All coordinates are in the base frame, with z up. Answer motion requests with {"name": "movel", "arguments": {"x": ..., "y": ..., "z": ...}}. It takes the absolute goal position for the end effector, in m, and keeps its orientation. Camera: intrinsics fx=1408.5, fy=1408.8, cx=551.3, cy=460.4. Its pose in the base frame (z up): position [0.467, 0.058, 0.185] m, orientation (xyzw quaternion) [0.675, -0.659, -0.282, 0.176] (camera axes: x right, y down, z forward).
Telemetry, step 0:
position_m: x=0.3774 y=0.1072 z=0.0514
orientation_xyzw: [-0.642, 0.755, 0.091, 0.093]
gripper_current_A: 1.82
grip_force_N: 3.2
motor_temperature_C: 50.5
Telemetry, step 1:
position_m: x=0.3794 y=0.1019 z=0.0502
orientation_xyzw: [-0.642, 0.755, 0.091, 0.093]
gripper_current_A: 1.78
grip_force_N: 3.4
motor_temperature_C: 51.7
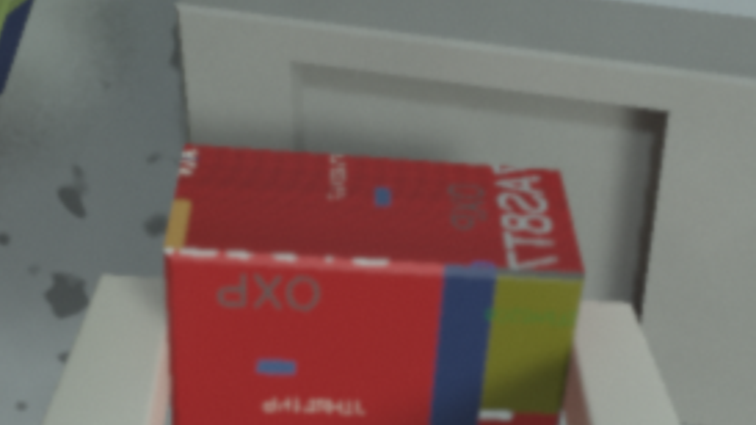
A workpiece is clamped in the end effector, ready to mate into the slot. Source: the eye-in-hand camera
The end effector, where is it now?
x=0.3794 y=0.1019 z=0.0502
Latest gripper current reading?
1.78 A
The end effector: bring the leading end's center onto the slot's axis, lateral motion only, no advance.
{"name": "movel", "arguments": {"x": 0.3803, "y": 0.0915, "z": 0.0502}}
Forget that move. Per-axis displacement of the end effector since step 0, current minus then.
x=0.0020 y=-0.0053 z=-0.0012
